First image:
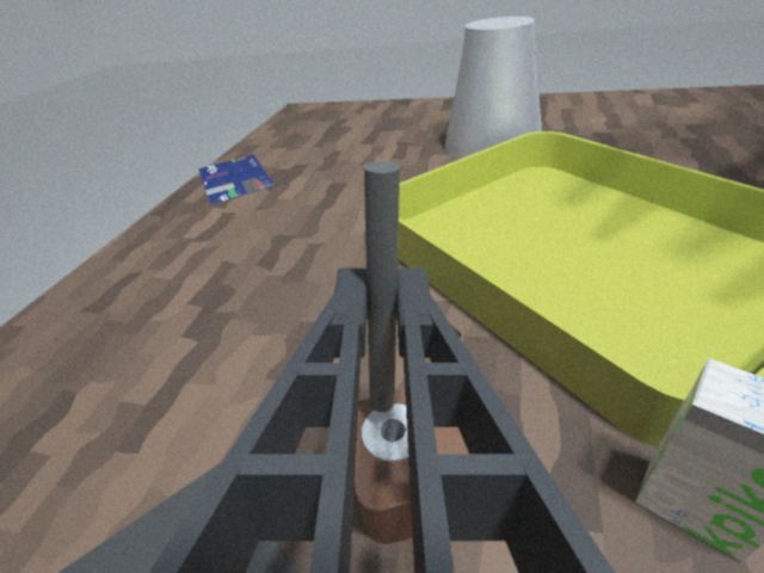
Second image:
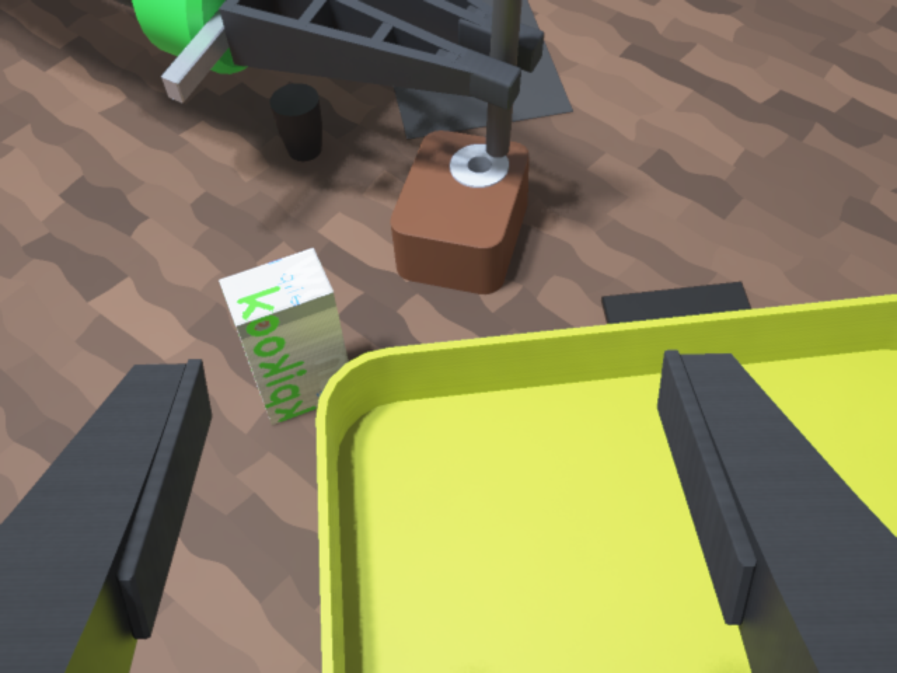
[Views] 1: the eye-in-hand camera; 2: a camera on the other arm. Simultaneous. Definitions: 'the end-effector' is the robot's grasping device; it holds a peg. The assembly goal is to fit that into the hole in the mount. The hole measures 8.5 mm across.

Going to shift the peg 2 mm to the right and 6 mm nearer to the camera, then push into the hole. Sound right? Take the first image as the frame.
No. Swing the peg's back end 7° to the left and 5° nearer to the camera, pivoting on its tip. Then make that move, and guide it straight in.
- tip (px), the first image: (382, 402)
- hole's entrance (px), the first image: (392, 430)
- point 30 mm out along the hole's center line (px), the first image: (383, 370)
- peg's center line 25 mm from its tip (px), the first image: (382, 344)
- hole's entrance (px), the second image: (479, 164)
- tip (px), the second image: (497, 148)
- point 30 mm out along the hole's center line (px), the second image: (478, 97)
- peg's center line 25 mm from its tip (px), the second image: (500, 98)
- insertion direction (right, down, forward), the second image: [0.04, 0.59, 0.80]
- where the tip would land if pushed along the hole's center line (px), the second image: (497, 164)
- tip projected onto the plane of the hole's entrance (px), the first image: (384, 415)
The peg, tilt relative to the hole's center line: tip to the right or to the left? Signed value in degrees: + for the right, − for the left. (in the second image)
-2
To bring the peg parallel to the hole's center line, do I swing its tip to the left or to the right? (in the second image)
right
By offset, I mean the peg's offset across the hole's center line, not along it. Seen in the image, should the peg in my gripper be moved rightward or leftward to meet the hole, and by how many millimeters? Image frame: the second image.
Leftward, 6 mm
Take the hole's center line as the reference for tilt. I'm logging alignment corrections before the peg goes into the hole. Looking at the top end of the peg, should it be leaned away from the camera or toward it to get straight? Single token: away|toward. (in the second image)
away
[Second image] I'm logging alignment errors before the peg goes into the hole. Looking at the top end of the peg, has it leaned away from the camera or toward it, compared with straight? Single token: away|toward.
toward
